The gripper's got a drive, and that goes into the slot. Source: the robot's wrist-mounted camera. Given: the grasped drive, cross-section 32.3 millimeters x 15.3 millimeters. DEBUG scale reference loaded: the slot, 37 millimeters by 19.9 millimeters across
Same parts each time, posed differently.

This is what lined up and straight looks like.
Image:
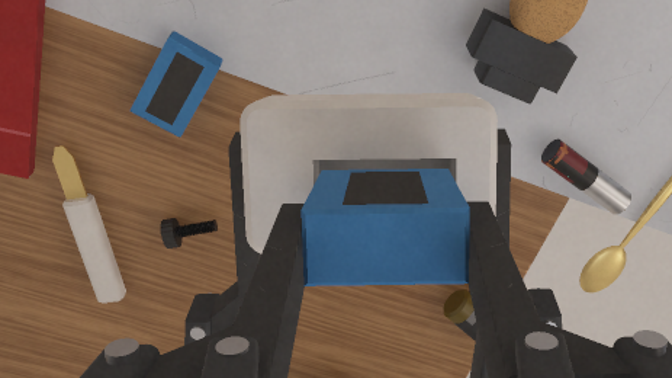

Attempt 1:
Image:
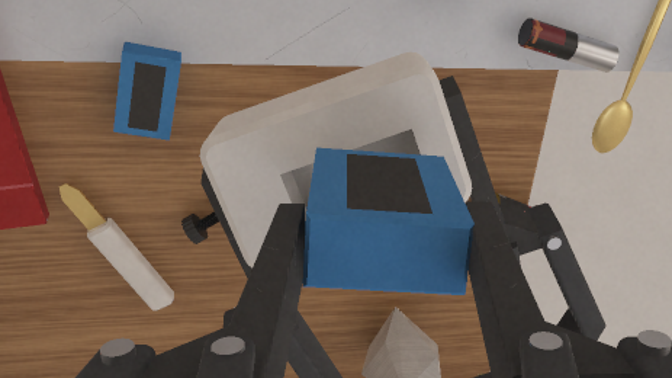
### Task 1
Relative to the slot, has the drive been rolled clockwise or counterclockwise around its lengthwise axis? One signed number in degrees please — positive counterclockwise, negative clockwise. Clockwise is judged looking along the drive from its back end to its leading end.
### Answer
-24
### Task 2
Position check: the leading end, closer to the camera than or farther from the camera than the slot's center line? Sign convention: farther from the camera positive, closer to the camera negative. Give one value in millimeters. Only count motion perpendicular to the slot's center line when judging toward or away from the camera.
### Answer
-3.6

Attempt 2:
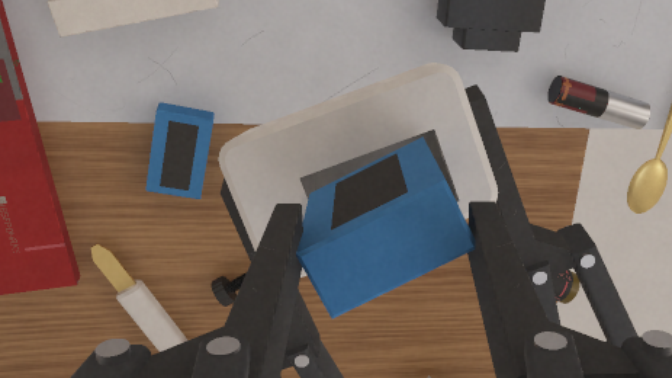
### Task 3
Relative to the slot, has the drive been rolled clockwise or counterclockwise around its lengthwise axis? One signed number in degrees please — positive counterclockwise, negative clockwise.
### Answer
7
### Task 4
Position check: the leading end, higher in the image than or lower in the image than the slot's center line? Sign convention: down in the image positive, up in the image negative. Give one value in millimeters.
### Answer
0.0

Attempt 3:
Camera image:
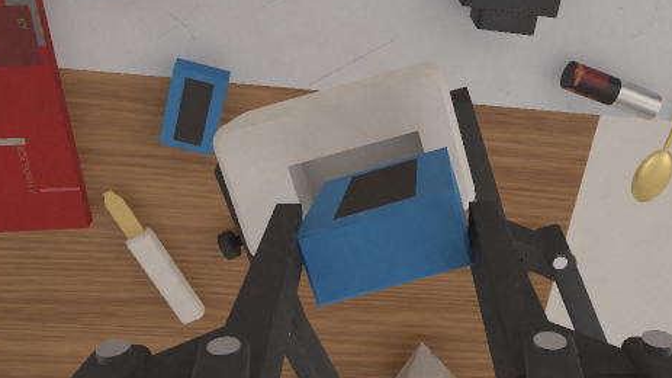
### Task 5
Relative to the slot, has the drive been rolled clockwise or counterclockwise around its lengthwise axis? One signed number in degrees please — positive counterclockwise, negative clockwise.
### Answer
1
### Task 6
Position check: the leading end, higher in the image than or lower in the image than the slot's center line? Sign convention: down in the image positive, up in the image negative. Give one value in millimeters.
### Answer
-0.6

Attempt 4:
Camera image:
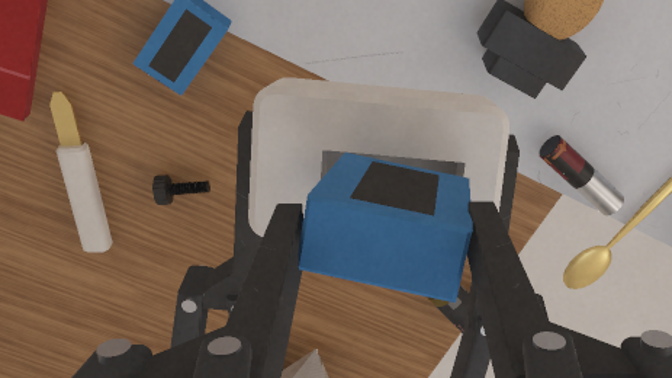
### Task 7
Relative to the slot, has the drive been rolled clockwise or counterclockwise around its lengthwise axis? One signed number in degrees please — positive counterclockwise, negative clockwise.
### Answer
-6
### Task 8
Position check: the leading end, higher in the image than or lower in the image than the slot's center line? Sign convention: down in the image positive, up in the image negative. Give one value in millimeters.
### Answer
-0.7

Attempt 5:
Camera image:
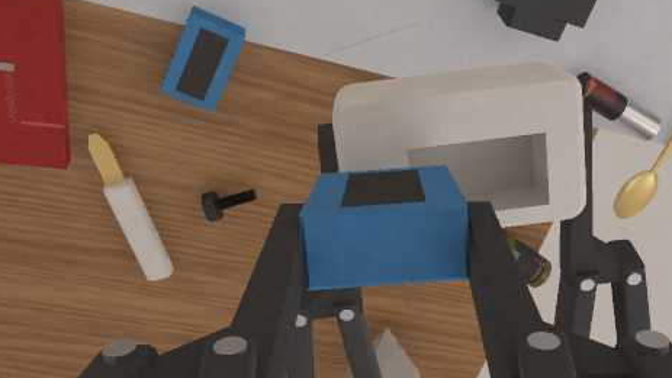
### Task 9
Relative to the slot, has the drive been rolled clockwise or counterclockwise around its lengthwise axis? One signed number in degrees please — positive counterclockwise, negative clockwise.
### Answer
-3

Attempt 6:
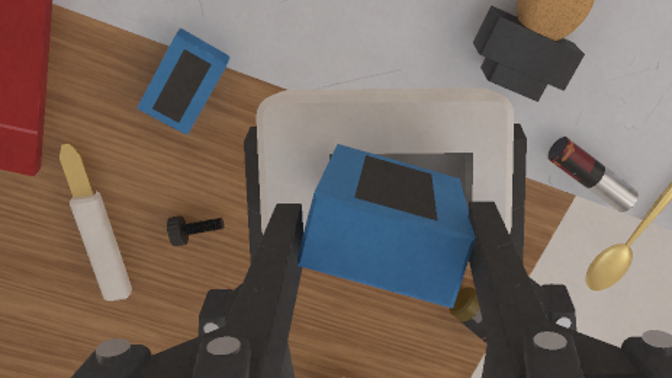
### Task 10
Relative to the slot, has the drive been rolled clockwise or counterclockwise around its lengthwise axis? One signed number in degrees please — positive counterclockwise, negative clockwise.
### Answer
-17
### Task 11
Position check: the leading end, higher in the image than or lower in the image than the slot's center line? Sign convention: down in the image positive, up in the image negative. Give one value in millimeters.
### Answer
-1.0

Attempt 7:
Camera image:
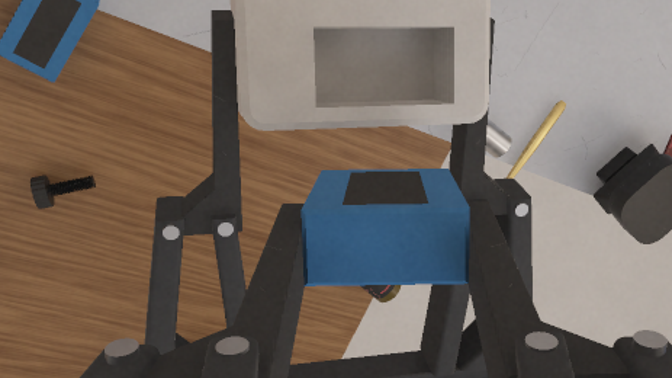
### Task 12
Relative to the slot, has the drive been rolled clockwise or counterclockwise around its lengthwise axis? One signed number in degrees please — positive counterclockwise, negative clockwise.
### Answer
0
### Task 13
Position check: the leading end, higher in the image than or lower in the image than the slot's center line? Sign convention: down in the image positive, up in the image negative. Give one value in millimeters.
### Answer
33.1
